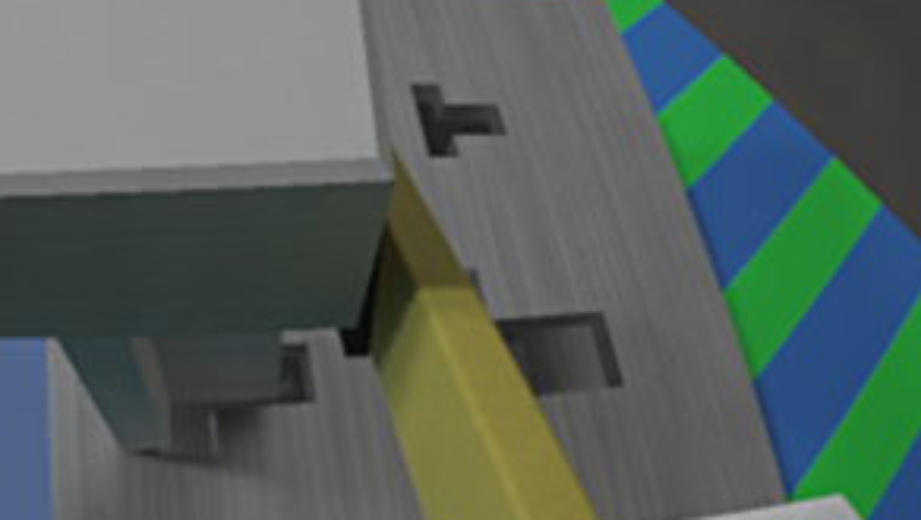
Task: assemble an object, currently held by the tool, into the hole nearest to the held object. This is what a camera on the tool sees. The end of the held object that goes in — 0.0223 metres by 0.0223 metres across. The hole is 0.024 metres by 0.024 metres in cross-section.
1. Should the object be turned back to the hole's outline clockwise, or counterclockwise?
counterclockwise

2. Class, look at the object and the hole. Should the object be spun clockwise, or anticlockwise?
anticlockwise

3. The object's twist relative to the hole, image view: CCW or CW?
CW

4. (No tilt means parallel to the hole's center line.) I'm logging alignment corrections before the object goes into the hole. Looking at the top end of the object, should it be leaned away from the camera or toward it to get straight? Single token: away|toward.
away

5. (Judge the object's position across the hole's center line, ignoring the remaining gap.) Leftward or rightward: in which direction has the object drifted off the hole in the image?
Leftward

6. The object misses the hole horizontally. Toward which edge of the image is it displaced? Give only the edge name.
left

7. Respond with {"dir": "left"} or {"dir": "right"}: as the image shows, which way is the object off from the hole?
{"dir": "left"}

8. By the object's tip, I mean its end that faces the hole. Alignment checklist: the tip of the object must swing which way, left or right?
left

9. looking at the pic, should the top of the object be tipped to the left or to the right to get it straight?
right

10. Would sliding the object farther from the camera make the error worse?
No

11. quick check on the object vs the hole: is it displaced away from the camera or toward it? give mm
toward the camera, 3.1 mm

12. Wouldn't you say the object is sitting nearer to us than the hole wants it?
Yes
